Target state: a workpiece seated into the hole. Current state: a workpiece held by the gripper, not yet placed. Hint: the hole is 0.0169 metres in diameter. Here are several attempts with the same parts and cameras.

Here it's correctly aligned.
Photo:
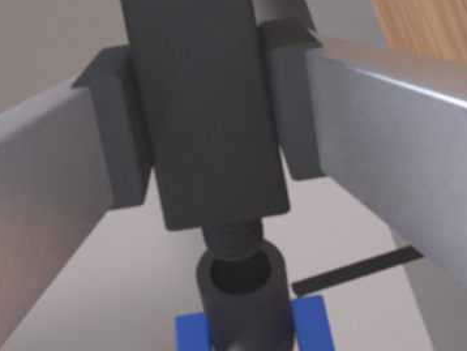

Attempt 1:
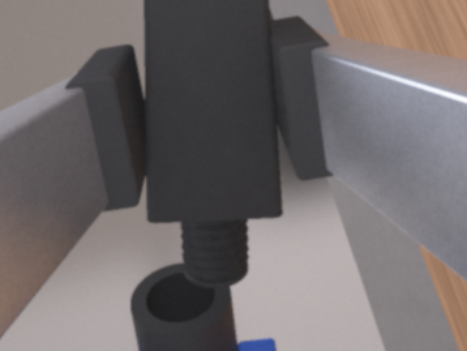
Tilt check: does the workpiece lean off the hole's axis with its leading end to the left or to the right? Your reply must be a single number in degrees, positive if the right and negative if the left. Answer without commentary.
-5
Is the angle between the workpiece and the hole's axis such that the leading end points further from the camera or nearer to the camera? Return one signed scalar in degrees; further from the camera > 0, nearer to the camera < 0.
-7
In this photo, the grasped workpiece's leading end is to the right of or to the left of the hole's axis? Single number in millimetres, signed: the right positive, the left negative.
9
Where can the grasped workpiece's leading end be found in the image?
x=216, y=270
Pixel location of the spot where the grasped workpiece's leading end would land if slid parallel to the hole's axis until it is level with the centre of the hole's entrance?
x=218, y=290

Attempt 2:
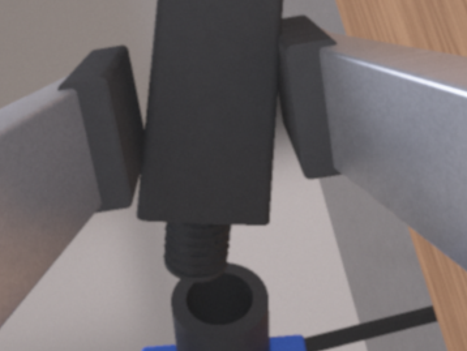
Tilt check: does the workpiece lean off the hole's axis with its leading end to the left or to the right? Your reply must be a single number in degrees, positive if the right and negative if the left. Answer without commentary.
-8
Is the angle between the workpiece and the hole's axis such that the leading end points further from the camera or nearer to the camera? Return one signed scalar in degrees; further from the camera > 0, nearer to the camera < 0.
-7
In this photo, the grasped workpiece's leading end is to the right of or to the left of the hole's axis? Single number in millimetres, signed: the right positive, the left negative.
-5
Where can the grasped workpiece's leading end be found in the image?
x=195, y=263
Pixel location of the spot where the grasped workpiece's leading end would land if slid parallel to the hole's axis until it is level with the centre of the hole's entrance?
x=198, y=295

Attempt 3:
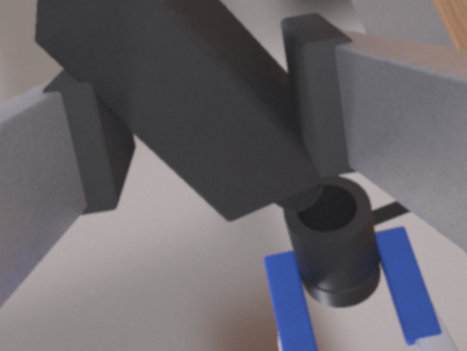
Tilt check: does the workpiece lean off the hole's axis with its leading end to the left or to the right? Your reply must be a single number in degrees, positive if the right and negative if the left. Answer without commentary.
17
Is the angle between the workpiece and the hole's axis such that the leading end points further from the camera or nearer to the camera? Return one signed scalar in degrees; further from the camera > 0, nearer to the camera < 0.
13
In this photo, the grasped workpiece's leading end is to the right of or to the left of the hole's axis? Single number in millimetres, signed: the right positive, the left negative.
-6
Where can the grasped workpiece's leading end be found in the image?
x=298, y=185
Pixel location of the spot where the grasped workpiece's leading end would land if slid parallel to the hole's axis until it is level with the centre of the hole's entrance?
x=304, y=211

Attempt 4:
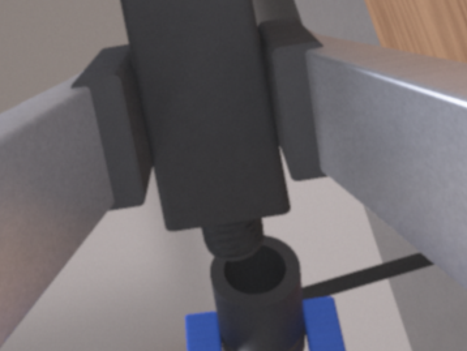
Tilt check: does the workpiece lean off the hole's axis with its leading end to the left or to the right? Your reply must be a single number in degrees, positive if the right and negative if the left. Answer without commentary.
2
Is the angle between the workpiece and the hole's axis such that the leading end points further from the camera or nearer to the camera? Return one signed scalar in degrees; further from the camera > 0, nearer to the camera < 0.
1
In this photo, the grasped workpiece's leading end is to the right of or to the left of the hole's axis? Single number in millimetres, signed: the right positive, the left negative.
-4
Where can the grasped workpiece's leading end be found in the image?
x=234, y=238
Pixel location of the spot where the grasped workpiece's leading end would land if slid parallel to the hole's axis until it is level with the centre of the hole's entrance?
x=239, y=271

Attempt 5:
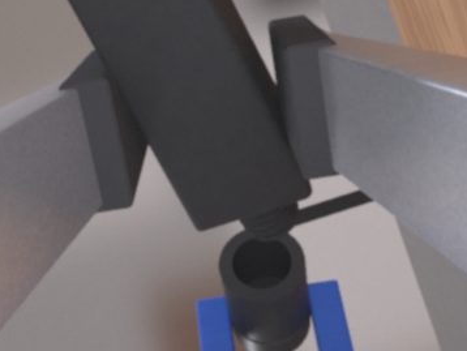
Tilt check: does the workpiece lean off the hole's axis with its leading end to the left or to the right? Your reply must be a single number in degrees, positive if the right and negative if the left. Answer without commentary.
13
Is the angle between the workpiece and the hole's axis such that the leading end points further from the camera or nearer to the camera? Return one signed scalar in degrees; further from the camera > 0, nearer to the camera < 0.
1
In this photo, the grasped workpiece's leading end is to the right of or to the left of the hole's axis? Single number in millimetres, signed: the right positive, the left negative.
4
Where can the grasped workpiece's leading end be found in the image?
x=271, y=216
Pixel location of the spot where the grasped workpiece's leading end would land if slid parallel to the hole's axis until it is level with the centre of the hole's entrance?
x=276, y=256

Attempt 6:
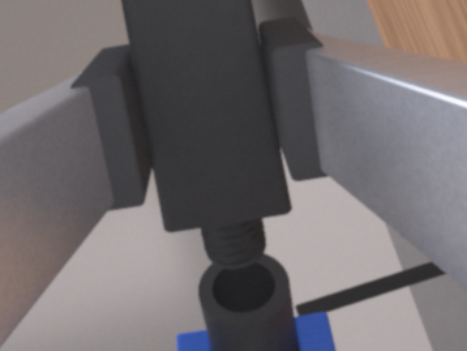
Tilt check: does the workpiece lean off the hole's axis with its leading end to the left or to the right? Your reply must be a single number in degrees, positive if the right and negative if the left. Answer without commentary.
0
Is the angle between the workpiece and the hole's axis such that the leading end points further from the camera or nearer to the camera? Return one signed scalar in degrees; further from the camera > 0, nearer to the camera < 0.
-3
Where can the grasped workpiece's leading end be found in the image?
x=236, y=247
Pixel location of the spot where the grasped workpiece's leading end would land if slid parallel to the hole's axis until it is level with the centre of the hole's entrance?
x=243, y=286

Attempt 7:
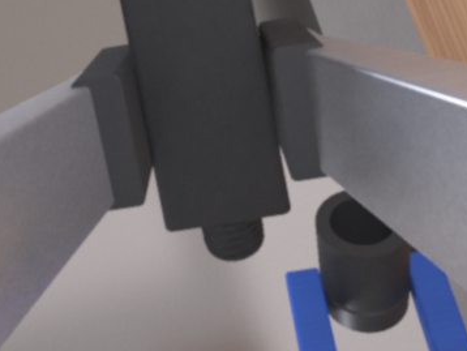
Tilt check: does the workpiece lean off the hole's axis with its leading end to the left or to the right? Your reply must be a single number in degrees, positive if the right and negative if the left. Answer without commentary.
0
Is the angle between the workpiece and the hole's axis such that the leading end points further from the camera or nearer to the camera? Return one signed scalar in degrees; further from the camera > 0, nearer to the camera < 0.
0
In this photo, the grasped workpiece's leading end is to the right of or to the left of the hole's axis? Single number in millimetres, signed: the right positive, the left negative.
-33
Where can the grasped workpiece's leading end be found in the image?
x=234, y=239
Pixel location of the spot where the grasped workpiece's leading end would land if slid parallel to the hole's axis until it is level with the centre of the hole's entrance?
x=236, y=248
